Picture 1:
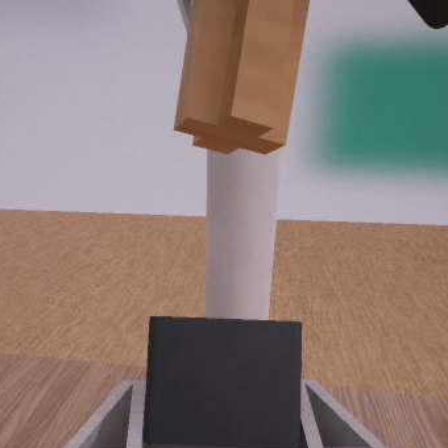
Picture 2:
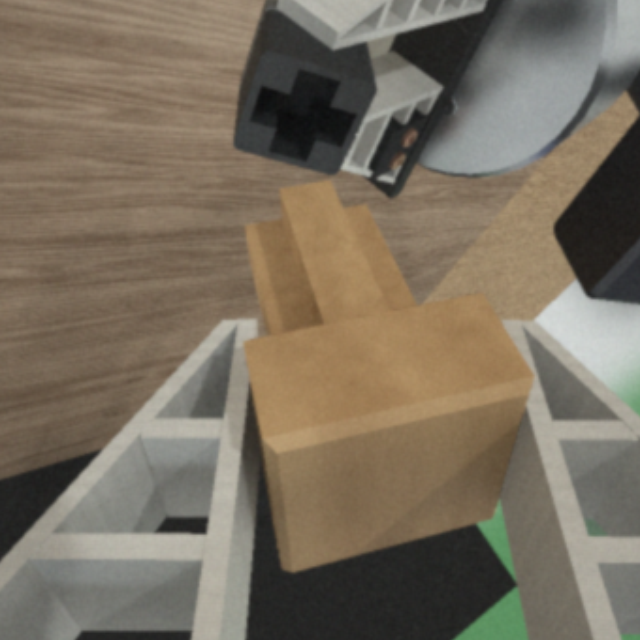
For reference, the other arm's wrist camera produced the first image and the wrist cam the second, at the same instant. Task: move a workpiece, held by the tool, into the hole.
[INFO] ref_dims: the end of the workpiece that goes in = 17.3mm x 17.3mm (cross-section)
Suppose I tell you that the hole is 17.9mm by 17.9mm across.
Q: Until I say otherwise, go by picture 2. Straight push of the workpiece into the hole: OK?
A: Not yet. Tilt the workpiece's rear end 11 degrees left and 3 degrees to the far side, pivoting on its tip. Twist it 21 degrees clockwise, as seen from its rear end. Then guide it straight in.

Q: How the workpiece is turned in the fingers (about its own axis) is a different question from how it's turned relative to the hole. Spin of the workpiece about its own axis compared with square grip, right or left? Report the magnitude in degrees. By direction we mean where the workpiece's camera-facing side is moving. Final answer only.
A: 1 degree left

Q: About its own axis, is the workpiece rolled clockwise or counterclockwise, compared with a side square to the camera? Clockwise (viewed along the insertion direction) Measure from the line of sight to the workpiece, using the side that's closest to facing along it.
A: Clockwise
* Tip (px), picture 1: [229, 137]
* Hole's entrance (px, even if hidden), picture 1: [222, 325]
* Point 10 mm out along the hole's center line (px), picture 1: [224, 263]
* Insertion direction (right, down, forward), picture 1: [-0.04, 0.99, -0.10]
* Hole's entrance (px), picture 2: [303, 117]
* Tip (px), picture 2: [307, 234]
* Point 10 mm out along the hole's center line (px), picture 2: [304, 149]
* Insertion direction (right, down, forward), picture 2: [-0.04, -0.66, 0.75]
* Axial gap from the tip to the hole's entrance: 31.1 mm
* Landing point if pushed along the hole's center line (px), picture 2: [303, 117]
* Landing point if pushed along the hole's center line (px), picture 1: [222, 325]
